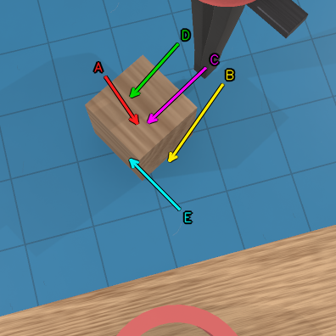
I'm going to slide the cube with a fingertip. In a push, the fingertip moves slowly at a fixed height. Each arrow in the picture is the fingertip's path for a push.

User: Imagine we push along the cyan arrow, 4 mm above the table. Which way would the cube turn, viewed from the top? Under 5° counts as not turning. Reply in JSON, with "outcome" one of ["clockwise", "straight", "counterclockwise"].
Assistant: {"outcome": "clockwise"}
